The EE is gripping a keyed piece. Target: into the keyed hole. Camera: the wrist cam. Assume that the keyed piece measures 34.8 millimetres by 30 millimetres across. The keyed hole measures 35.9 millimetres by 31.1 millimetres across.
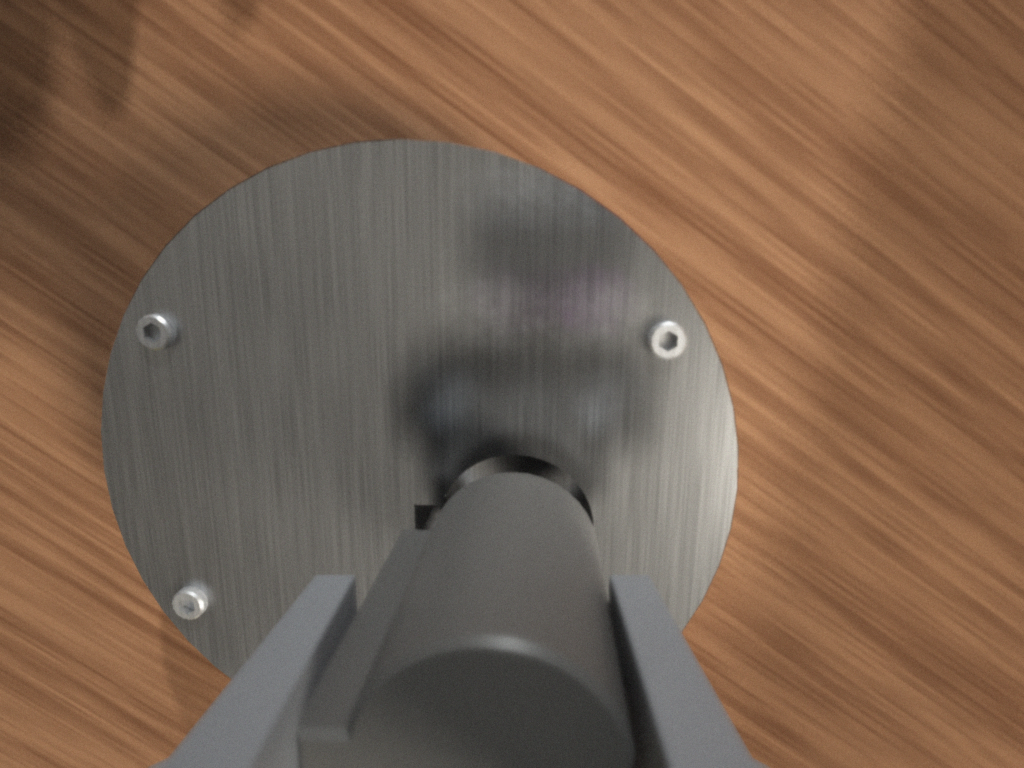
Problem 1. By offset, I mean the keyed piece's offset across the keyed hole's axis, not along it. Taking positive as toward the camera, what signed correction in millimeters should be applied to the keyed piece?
-2 mm

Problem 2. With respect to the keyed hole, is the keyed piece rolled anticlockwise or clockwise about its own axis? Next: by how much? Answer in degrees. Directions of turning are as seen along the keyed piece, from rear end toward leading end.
0°

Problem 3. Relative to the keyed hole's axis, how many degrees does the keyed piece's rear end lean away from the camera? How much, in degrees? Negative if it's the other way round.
-1

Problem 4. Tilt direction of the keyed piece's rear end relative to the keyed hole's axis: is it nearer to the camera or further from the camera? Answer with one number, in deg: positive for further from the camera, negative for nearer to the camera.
-1
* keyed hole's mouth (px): [515, 528]
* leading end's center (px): [513, 550]
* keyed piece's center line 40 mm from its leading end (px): [493, 715]
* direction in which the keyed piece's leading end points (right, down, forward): [0.05, -0.19, 0.98]
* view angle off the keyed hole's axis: 27°
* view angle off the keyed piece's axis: 27°
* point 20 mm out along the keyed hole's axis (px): [508, 583]
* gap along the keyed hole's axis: 12 mm
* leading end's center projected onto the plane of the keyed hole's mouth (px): [517, 520]
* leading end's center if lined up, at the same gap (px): [511, 558]
